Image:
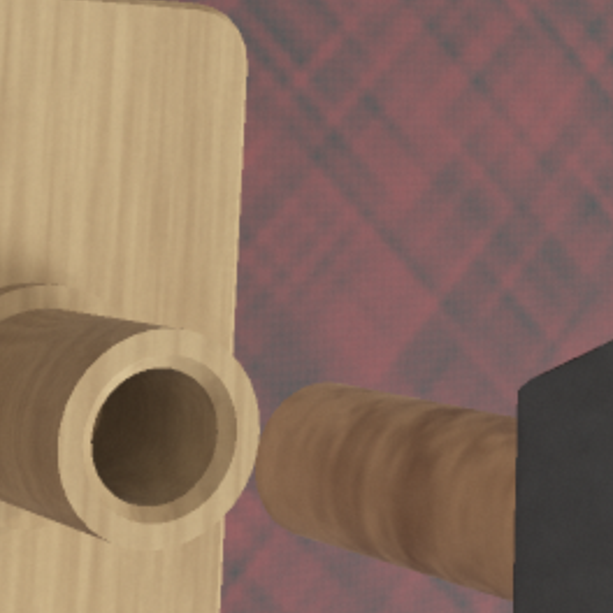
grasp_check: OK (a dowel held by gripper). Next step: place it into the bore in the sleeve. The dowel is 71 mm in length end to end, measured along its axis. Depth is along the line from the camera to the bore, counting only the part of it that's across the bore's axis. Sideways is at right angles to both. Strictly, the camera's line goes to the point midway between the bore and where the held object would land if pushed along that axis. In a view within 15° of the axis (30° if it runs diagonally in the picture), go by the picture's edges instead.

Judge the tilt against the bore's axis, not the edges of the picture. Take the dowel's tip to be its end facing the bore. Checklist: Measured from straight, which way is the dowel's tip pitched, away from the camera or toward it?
The tip is pitched 3° toward the camera.

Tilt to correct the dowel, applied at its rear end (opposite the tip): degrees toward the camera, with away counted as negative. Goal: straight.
3°

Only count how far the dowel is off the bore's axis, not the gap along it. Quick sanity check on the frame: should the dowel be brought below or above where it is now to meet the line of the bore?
Below
